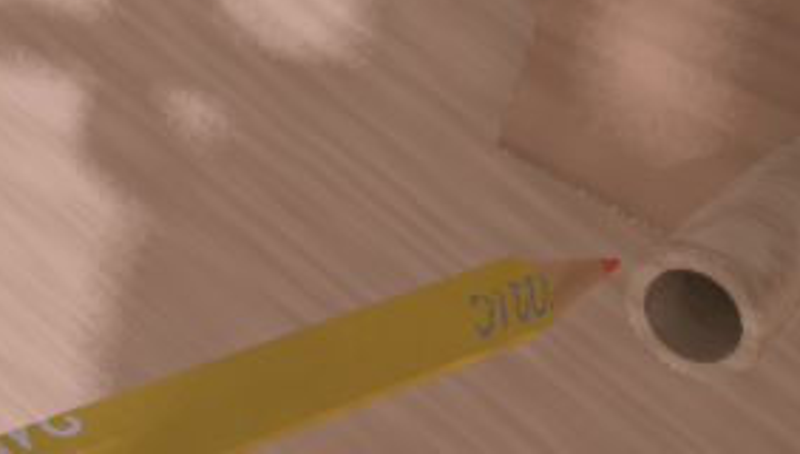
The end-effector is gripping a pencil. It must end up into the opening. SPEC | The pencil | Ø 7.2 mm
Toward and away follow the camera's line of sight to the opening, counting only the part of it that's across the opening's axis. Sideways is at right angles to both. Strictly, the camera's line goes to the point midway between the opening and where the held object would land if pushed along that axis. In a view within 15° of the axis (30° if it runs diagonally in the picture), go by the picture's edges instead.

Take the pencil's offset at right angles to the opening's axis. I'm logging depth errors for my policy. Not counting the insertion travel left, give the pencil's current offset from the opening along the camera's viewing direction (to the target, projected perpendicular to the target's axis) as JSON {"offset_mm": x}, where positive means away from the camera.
{"offset_mm": 1.5}
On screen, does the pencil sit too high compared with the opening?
Yes
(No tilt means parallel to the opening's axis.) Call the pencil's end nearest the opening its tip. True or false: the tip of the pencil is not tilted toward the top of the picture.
True
